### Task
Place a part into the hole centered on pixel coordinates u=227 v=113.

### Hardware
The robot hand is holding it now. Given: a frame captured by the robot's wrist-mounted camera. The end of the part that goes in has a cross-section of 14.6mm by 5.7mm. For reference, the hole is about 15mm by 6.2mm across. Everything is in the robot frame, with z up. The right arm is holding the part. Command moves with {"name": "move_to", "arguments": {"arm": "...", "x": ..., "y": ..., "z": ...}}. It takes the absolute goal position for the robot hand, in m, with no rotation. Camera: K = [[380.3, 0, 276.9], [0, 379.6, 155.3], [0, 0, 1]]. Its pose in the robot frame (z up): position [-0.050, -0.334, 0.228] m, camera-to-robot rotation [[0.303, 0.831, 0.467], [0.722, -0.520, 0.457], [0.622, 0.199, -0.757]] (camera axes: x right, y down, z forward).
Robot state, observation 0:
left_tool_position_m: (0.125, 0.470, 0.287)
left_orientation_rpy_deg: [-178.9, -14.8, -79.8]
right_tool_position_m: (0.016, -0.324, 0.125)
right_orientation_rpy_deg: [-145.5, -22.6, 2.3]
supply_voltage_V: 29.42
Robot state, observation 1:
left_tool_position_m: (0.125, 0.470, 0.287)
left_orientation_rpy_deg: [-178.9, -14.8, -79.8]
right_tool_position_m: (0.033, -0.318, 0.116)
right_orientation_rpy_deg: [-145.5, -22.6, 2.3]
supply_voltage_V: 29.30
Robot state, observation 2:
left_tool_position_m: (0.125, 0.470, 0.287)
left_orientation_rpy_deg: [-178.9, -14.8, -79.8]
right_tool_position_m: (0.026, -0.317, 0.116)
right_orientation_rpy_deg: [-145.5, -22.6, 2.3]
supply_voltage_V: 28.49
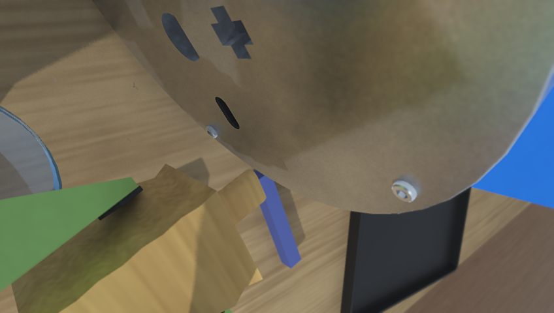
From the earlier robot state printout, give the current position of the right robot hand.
(0.026, -0.317, 0.116)

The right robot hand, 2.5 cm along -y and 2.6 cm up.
{"name": "move_to", "arguments": {"arm": "right", "x": 0.026, "y": -0.342, "z": 0.142}}

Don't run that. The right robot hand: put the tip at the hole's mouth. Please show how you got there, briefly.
Now at (0.026, -0.317, 0.116)
Move by (-0.020, 0.012, -0.025)
x: 0.026 - 0.020 = 0.006
y: -0.317 + 0.012 = -0.305
z: 0.116 - 0.025 = 0.091
Final answer: {"name": "move_to", "arguments": {"arm": "right", "x": 0.006, "y": -0.305, "z": 0.091}}
